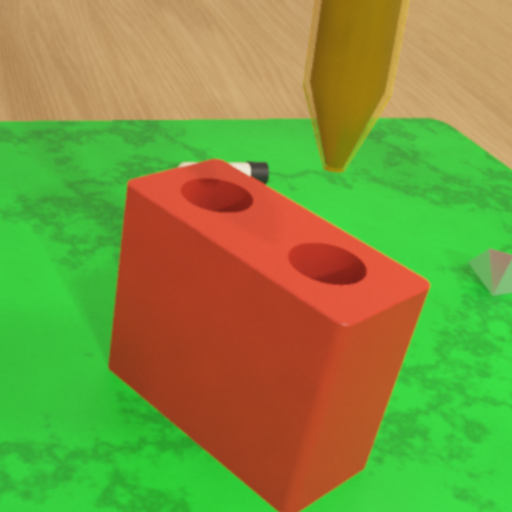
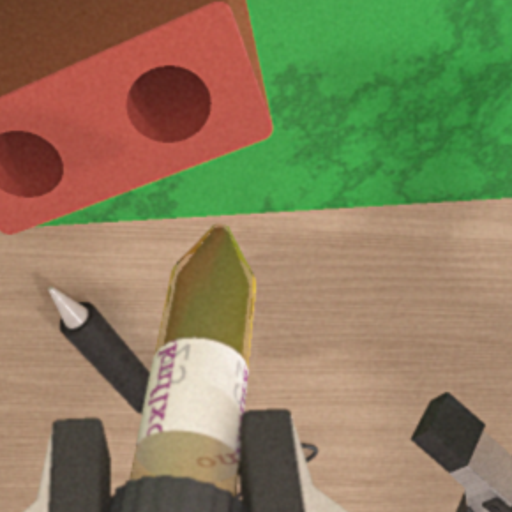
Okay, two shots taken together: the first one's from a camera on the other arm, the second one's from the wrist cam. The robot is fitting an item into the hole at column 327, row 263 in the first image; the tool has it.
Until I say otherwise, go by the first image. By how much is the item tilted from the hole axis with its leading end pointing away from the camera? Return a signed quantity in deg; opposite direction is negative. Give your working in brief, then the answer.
If it were straight, the item would be seen about 67° from end-on
It's seen about 77° from end-on
Its back end leans 77 - 67 = 10° farther from the camera, so its leading end points closer to the camera
Final answer: -10
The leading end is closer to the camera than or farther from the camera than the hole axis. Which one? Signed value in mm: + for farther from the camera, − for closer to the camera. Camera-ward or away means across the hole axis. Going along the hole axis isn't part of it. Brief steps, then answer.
The first image: leading end at (333, 169), hole at (327, 263)
The second image: leading end at (220, 231), hole at (168, 106)
Let g be the gap along the axis, d the offset away from the first image's camera, and s the offset to the right in the first image
s ≈ -4.2 mm
In the first image it looks 20.3 mm out along the axis: 0.88 g + 0.48 d + 0.01 s = 20.3
In the second image it looks 10.0 mm across the axis (right is positive): -0.8 d + 0.6 s = 10.0
Solving: g = 31.7 mm, d = -15.6 mm
Final answer: -15.6
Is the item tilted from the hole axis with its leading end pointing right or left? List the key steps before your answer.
Leading end at (333, 169)
30 mm back along its center line: (357, 25)
If it were straight, that would be at (369, 32)
The difference has a component of 13.5 px left
At about 4.91 px/mm, that's 13.5 / 4.91 = 2.7 mm
Its back end leans asin(2.7 / 30) = 5° that way, so its leading end points right
Final answer: Right
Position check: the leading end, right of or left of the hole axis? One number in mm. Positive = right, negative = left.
-4.2
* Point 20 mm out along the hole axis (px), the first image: (346, 192)
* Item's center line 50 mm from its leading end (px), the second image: (194, 406)
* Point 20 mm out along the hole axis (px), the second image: (172, 157)
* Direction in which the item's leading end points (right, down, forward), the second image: [0.12, -0.80, 0.58]
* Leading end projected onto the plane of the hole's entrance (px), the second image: (210, 147)
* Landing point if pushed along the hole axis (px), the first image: (303, 288)
